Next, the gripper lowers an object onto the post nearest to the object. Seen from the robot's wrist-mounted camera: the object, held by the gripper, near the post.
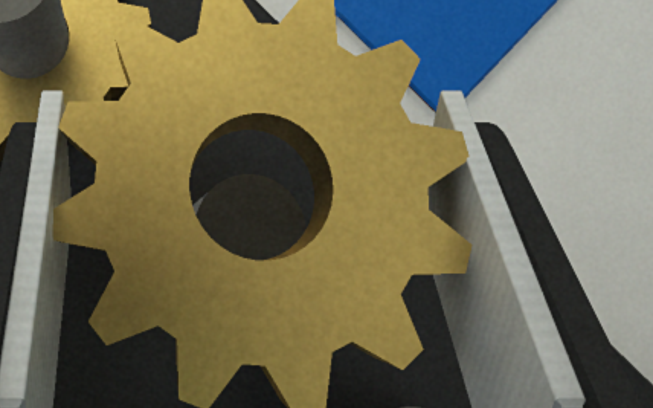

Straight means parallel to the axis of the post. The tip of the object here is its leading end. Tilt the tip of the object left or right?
Left
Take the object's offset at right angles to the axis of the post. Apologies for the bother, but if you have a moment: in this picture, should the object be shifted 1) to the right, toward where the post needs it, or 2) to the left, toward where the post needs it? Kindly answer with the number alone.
1
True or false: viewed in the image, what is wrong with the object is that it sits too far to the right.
False
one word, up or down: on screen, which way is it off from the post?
up
